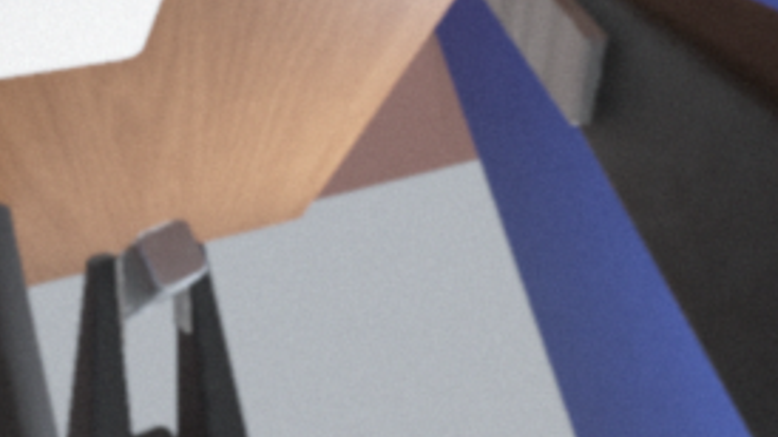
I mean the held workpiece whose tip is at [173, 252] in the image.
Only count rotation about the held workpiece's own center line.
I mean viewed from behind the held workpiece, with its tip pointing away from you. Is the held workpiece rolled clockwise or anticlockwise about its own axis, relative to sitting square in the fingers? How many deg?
12 degrees clockwise
